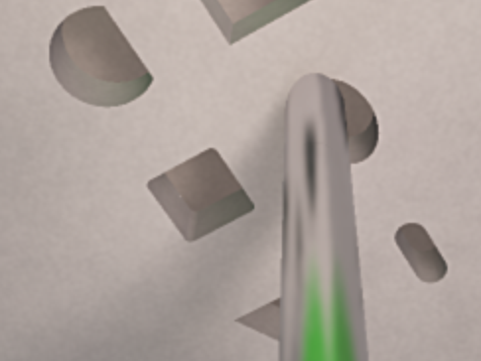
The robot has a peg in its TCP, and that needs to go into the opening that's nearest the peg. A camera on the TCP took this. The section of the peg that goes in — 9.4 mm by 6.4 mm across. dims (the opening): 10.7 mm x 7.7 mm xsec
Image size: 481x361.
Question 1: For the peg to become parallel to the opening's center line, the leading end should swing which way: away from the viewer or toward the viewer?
away

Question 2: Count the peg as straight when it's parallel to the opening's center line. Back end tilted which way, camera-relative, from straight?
Away from the camera.

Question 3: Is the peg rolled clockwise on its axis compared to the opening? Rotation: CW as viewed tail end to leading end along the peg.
yes

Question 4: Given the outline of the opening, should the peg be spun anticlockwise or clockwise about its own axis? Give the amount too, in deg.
28° anticlockwise

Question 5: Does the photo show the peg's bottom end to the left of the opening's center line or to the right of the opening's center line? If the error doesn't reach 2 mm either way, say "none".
left

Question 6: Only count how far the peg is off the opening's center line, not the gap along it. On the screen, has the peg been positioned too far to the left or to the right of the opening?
It has been positioned too far to the left.

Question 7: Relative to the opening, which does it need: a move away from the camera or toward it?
away

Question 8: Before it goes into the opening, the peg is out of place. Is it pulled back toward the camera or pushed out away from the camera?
Pulled back
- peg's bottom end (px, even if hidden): (315,111)
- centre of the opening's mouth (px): (339,122)
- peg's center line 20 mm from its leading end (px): (318,209)
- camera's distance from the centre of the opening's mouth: 11.2 cm
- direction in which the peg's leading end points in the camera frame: [-0.02, -0.41, 0.91]
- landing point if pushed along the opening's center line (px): (315,109)
